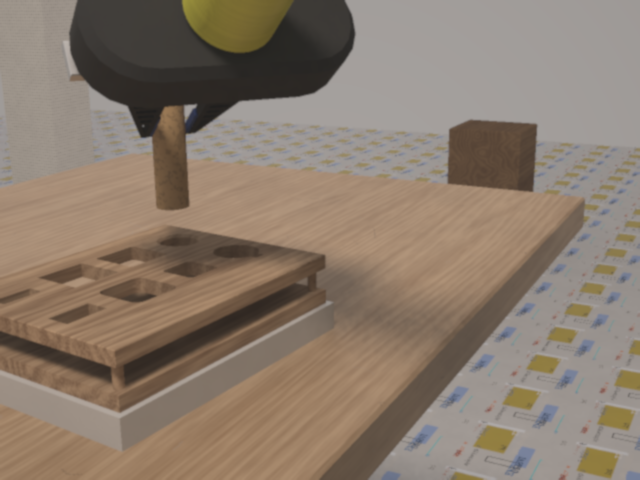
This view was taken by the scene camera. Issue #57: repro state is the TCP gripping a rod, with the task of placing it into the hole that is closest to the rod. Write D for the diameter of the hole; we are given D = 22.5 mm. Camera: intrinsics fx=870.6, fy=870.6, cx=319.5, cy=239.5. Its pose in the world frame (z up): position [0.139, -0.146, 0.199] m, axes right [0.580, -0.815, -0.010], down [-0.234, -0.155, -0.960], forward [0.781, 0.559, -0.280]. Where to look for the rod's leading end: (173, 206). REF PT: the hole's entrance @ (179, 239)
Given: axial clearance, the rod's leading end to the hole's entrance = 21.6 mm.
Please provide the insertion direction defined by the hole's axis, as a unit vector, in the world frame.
[0.00, 0.00, -1.00]

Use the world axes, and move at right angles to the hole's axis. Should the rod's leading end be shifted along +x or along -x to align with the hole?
+x

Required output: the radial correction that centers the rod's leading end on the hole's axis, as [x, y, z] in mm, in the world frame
[5.5, 2.2, 0.0]

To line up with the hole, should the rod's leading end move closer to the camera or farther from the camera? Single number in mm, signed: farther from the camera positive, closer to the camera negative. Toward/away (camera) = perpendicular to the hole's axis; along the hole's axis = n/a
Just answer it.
5.4

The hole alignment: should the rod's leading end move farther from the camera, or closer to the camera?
farther

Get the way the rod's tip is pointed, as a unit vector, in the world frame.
[0.00, 0.00, -1.00]
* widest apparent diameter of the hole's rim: 39 px
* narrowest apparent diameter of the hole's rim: 11 px
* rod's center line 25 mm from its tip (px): (170, 163)
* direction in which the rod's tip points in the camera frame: [0.01, 0.96, 0.28]
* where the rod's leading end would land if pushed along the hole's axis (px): (175, 242)
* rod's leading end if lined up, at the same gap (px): (177, 203)
